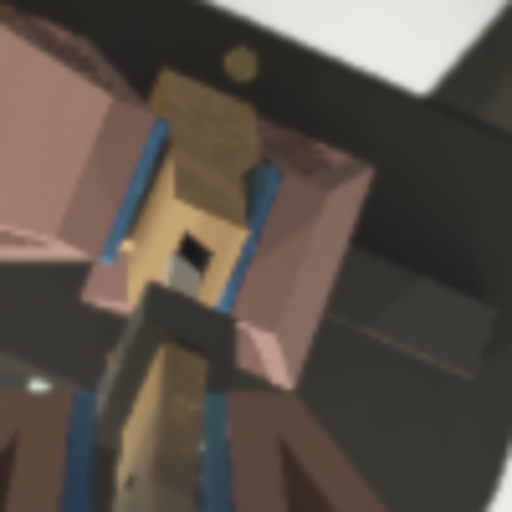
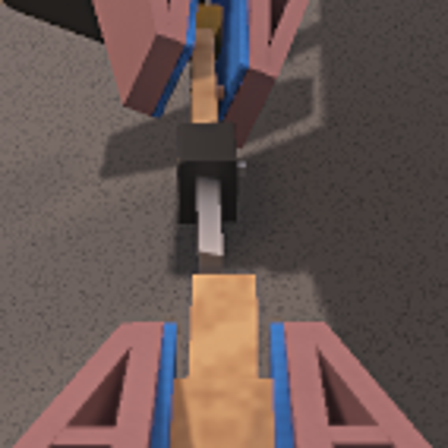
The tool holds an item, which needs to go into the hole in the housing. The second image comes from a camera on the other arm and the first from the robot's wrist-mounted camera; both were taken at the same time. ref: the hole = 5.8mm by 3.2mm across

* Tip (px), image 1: [175, 286]
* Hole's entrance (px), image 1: [188, 267]
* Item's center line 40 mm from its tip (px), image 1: [156, 485]
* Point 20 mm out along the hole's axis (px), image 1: [191, 354]
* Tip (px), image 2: [210, 268]
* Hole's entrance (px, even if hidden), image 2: [224, 311]
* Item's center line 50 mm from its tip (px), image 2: [202, 63]
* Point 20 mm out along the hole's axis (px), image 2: [225, 207]
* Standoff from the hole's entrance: 8.7 mm
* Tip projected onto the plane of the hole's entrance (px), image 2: [209, 316]
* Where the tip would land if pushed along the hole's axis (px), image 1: [174, 252]
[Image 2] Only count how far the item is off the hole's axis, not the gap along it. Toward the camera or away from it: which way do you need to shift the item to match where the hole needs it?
Toward
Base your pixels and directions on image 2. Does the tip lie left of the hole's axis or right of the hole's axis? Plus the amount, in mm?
Left, 1.7 mm
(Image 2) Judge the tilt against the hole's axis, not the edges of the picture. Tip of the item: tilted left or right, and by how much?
Right by 3°
